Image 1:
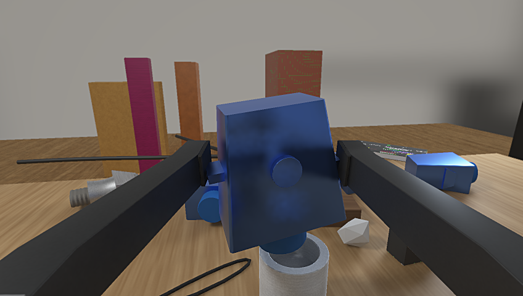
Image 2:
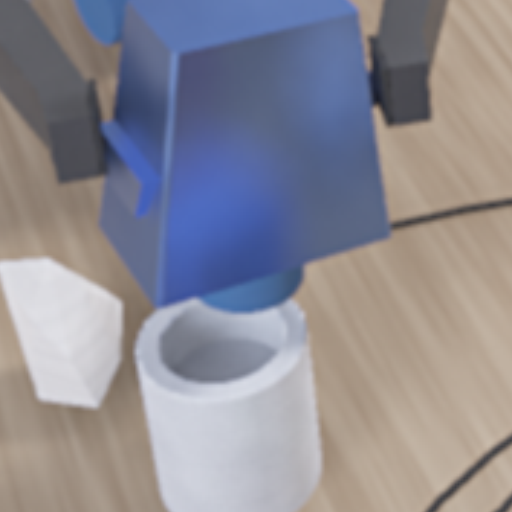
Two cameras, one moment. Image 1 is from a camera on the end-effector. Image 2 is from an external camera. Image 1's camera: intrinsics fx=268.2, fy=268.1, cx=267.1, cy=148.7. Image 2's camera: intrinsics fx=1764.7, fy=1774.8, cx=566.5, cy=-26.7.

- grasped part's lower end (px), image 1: (281, 237)
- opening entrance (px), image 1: (293, 249)
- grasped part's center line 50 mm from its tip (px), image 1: (272, 147)
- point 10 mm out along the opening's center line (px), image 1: (294, 233)
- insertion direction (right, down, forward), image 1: [0.00, 0.96, 0.28]
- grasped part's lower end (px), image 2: (246, 279)
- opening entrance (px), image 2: (222, 337)
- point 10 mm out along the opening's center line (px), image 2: (217, 305)
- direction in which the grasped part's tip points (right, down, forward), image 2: [-0.07, 0.89, 0.45]
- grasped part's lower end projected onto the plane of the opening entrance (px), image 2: (251, 316)
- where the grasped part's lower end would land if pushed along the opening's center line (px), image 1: (280, 255)

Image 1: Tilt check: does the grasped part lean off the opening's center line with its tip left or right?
right

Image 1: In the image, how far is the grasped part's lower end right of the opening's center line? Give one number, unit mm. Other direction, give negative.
-7

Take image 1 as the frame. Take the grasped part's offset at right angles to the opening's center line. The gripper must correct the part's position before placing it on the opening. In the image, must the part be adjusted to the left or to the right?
To the right

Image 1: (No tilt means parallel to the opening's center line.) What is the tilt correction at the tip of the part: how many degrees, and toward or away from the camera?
4° toward the camera

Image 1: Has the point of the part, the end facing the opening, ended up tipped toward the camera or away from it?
Away from it

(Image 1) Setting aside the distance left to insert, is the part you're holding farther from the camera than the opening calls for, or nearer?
Nearer
